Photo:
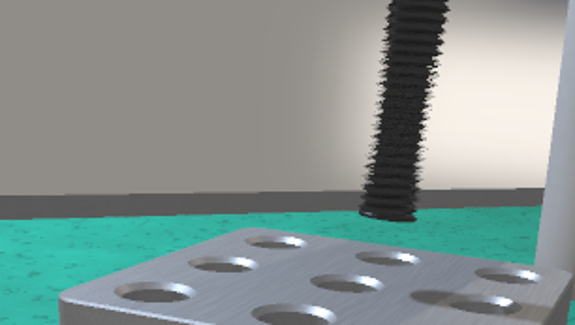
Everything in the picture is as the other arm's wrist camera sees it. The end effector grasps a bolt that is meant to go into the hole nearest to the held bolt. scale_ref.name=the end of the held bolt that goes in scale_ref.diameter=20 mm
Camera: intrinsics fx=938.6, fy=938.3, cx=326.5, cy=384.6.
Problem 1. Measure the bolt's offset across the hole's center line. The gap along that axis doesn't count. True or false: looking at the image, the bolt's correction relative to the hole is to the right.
False

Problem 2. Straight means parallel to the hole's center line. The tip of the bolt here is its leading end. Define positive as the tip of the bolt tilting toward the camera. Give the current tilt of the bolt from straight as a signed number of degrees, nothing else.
4

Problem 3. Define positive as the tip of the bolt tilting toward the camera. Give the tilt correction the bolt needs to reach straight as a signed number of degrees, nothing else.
-4

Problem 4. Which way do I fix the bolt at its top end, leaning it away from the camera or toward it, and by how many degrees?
Toward the camera, 4°

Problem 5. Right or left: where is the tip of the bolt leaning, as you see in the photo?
left

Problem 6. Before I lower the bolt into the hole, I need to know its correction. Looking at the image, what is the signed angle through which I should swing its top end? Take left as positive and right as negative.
4°
